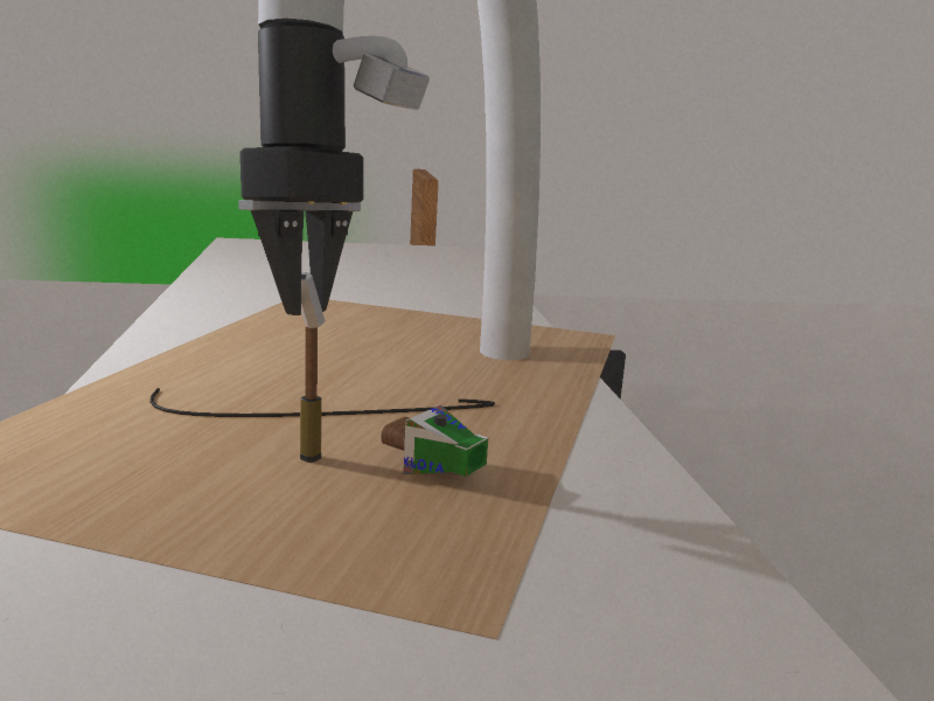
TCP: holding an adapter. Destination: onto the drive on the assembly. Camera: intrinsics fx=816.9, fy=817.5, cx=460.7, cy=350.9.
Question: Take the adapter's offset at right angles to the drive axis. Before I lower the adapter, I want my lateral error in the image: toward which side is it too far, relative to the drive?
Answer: The right.

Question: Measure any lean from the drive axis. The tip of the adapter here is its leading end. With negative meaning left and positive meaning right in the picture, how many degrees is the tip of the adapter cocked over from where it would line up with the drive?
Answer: 15°

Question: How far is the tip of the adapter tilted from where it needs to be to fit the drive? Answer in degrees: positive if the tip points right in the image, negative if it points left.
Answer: +15°

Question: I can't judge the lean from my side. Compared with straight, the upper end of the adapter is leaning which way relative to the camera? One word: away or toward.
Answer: toward

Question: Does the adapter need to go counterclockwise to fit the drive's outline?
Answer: No
